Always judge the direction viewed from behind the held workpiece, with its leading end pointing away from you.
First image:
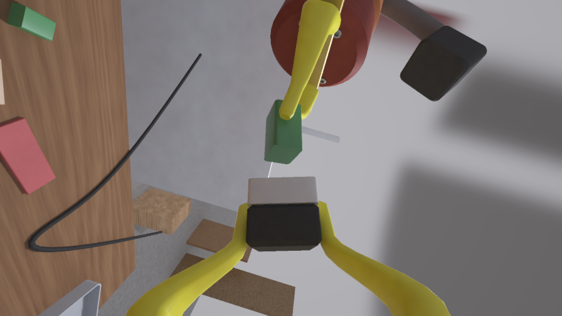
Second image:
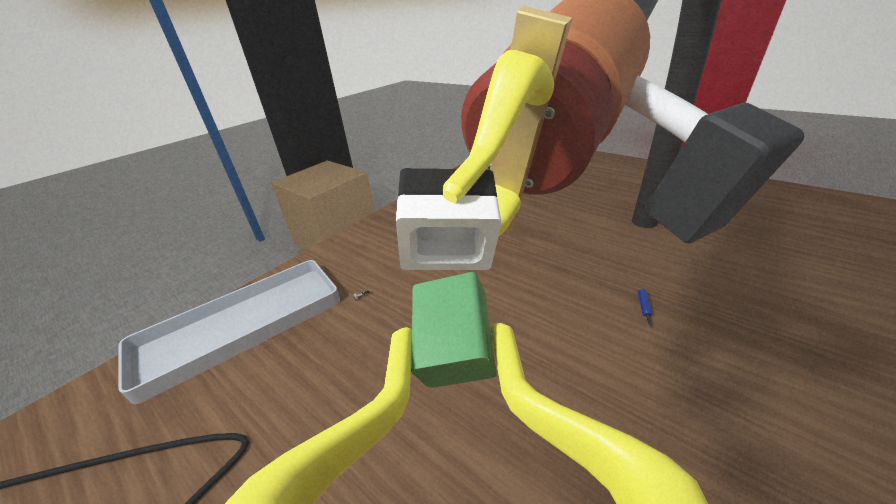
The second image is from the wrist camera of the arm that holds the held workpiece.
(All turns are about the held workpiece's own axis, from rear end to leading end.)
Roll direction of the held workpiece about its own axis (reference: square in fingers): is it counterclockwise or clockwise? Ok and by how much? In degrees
16 degrees counterclockwise

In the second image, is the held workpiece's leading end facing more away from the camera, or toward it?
Away
